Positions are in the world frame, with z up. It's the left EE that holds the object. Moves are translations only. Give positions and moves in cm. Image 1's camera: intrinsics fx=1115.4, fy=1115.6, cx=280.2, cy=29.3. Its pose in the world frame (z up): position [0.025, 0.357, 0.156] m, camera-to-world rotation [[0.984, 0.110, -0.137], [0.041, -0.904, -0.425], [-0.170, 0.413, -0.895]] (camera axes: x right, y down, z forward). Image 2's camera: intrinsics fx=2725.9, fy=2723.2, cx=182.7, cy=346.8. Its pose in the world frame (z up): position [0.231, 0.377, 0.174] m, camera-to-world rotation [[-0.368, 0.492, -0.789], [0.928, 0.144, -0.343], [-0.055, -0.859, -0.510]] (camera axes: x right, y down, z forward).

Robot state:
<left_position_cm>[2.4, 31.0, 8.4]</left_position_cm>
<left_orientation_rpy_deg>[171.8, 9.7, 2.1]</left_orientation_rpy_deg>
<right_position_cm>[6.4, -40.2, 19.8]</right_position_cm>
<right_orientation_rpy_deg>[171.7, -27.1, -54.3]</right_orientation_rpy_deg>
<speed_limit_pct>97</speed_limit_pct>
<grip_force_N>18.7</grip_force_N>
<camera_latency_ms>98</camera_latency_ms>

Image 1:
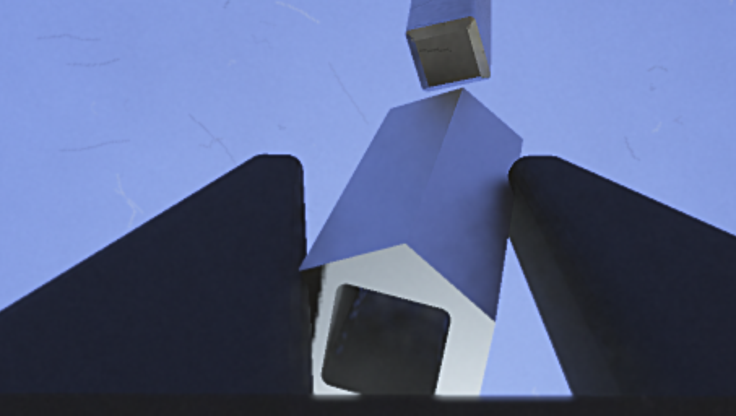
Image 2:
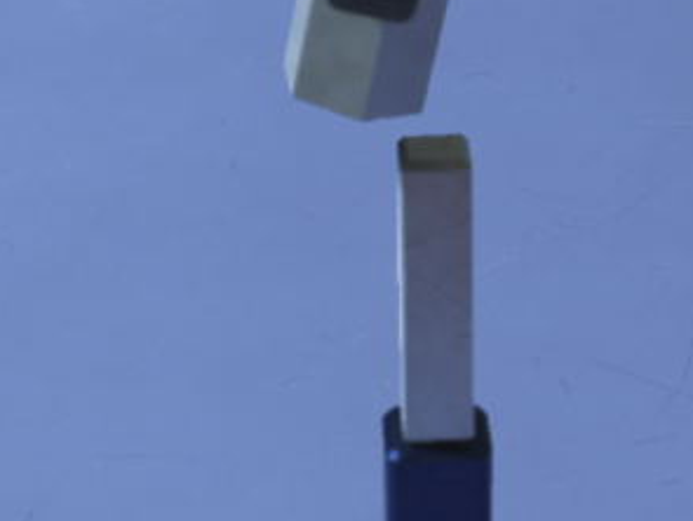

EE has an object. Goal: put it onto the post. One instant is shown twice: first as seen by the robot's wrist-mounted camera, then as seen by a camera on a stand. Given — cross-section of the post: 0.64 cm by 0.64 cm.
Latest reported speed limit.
97%
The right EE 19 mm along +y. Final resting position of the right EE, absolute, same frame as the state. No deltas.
[6.4, -38.3, 19.8]
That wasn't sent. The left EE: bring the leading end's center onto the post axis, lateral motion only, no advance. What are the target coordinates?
[2.3, 31.7, 8.4]
